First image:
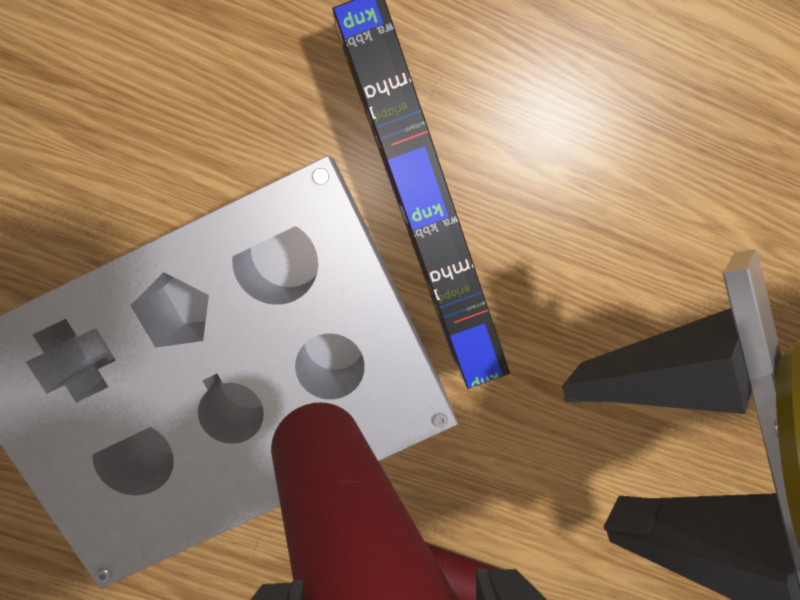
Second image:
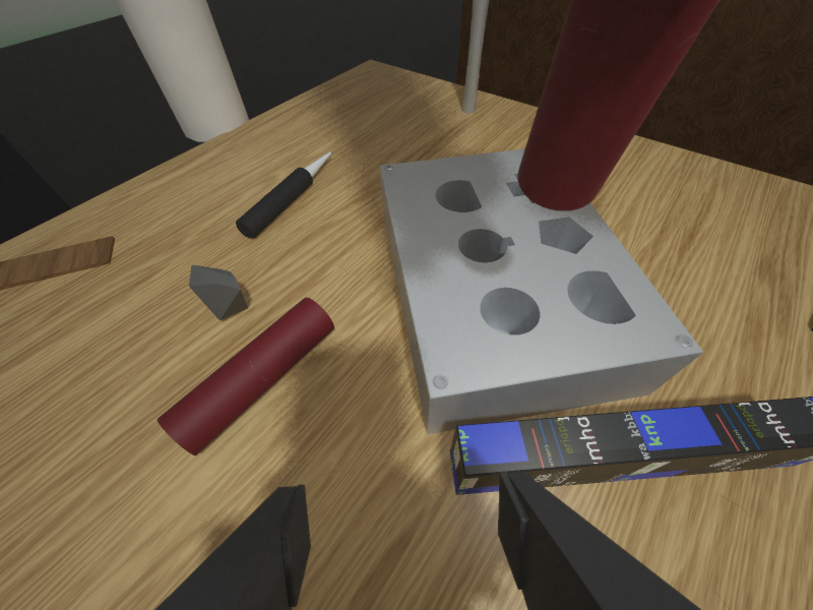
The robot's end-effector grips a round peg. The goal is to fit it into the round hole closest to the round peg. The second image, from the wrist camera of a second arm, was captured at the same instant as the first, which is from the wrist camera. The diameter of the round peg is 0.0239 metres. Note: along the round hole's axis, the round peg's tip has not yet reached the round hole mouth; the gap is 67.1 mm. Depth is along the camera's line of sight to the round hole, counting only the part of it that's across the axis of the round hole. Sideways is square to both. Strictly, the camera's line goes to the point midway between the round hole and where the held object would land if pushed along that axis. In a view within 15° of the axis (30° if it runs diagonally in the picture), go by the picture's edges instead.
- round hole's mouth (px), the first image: (330,366)
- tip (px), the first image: (316,445)
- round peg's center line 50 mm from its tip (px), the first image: (357,556)
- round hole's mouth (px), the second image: (509,310)
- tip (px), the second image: (558,178)
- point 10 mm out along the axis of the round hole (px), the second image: (514,296)
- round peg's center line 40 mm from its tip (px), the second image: (625,32)
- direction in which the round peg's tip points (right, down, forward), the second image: [0.05, 0.40, 0.91]
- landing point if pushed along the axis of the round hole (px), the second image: (511,311)
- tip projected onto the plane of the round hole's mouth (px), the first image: (331,364)
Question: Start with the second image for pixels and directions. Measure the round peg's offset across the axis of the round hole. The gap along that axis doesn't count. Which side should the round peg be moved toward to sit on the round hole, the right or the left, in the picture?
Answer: left
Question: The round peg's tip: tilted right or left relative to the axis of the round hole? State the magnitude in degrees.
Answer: left, 4 deg
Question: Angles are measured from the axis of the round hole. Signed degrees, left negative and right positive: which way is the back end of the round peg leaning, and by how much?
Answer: +4°
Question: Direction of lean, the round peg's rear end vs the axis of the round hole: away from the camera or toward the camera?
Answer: toward
